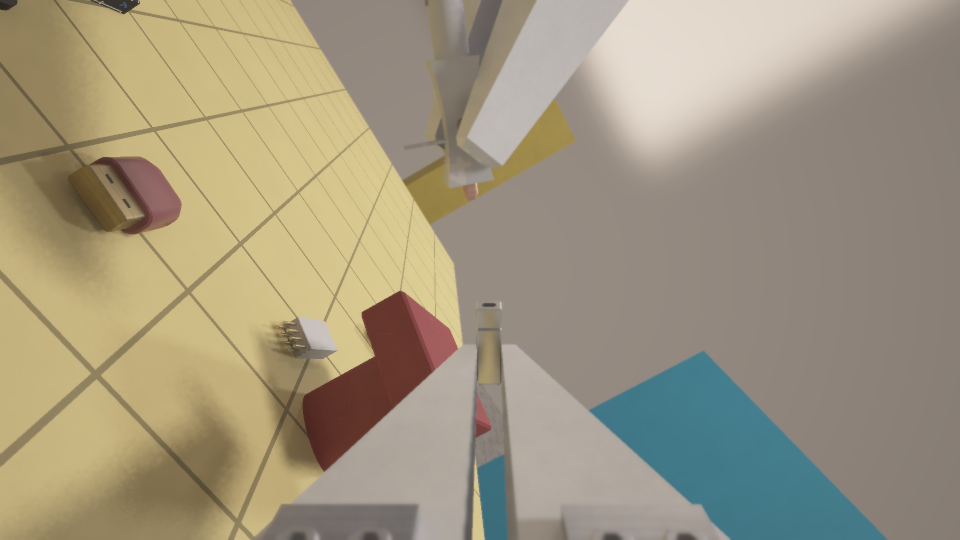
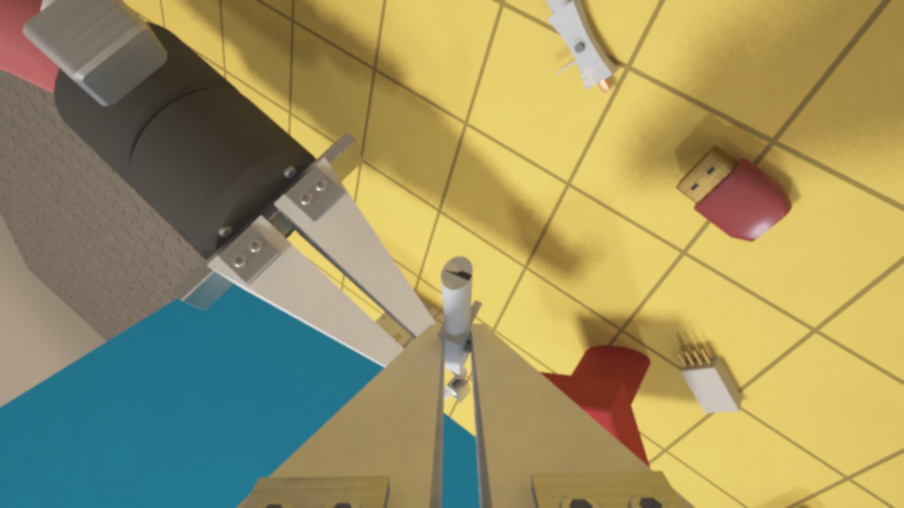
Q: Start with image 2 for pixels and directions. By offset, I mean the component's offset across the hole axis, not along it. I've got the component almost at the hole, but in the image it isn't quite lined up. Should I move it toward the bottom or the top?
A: bottom
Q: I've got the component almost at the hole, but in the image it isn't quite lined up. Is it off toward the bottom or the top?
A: top
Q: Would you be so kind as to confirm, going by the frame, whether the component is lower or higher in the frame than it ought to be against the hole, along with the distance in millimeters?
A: Higher, 3.3 mm
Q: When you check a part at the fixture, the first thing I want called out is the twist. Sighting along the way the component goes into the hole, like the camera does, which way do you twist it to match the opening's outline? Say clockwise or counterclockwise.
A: clockwise
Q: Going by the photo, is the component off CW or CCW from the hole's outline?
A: It's off 16° CCW.
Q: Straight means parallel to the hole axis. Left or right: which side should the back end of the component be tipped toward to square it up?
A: Left
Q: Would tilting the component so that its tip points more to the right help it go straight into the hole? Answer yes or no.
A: yes
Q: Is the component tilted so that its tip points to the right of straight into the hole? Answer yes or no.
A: no
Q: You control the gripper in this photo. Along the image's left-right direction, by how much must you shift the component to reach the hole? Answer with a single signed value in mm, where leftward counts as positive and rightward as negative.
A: +2.7 mm
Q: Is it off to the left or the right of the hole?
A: right
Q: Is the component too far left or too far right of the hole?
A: right
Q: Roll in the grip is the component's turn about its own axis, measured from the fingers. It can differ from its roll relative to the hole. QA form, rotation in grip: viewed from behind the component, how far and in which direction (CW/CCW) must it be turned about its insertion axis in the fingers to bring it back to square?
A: 27° CCW
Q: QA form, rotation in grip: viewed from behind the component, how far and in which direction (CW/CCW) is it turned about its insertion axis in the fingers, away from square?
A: 27° CW
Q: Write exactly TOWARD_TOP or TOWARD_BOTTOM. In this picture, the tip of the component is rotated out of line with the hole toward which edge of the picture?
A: TOWARD_BOTTOM
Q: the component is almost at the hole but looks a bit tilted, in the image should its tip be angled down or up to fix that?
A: its tip should be angled up.
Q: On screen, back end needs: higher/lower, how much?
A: Lower, 5°
